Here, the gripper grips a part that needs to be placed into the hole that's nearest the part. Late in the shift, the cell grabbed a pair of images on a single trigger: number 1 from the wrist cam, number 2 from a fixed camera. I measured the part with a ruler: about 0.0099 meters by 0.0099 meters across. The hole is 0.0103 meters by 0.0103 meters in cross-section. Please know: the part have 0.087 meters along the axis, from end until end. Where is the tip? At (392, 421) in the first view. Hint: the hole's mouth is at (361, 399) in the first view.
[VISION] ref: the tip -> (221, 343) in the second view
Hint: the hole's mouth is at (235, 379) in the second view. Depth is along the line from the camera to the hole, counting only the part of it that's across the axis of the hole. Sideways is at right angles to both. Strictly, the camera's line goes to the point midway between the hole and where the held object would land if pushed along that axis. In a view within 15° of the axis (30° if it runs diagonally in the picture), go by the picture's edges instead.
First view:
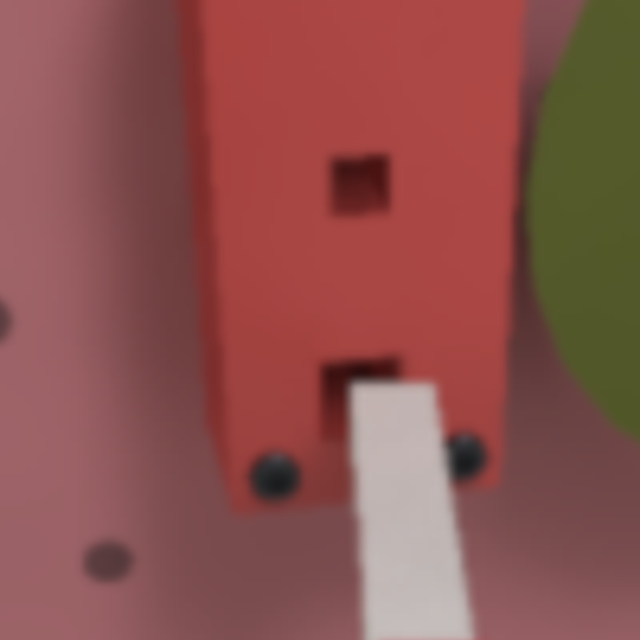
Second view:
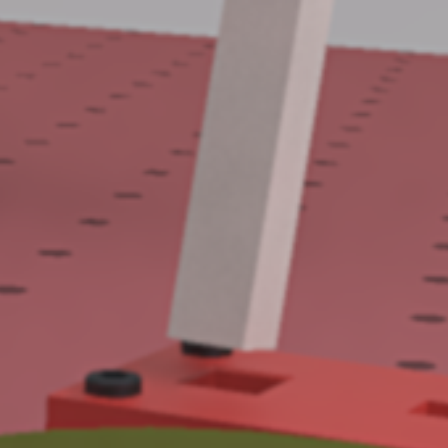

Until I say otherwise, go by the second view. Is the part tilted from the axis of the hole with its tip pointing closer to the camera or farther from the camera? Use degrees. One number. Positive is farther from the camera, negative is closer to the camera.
-8
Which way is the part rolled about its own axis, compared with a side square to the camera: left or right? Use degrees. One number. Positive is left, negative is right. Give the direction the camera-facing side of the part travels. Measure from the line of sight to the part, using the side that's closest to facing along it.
24
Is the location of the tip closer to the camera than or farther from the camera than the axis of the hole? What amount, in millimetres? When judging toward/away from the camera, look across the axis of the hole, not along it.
closer, 2.3 mm
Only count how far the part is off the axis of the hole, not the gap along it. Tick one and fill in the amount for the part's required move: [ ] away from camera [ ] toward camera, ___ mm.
Away from camera, 2.3 mm
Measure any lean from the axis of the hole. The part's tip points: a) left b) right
a
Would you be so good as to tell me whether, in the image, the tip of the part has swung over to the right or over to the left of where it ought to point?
It has swung 6° over to the left.
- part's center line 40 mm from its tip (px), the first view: (410, 593)
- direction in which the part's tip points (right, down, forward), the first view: [-0.07, -0.57, 0.82]
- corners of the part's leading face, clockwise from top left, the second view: (166, 336), (201, 336), (275, 348), (242, 350)
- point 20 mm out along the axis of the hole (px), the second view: (245, 219)
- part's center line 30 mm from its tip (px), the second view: (262, 100)
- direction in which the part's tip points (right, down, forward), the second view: [-0.15, 0.99, -0.07]
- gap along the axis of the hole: 5.1 mm
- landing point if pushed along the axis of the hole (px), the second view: (219, 383)
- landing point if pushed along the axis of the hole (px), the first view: (383, 402)
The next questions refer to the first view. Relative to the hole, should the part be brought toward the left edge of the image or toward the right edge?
It should be brought toward the left edge.
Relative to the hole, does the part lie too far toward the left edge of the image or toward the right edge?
It lies too far toward the right edge.
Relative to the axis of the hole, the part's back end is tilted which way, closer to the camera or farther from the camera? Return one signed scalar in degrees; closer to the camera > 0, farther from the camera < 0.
5
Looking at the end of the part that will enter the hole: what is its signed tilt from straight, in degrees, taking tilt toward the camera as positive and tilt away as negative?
-5°
